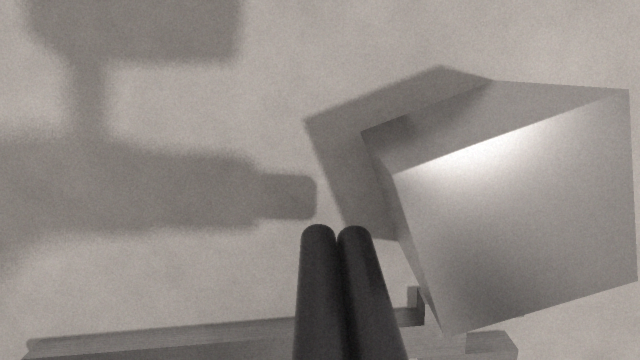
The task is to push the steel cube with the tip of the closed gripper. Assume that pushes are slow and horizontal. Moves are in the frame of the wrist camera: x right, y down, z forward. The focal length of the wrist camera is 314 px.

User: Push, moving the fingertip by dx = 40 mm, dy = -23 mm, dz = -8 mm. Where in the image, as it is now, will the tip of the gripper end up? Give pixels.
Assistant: [462, 183]

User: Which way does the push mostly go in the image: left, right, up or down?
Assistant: right

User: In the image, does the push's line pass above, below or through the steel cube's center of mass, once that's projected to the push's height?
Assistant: Above it

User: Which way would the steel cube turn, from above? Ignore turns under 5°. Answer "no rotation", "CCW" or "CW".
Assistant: CW
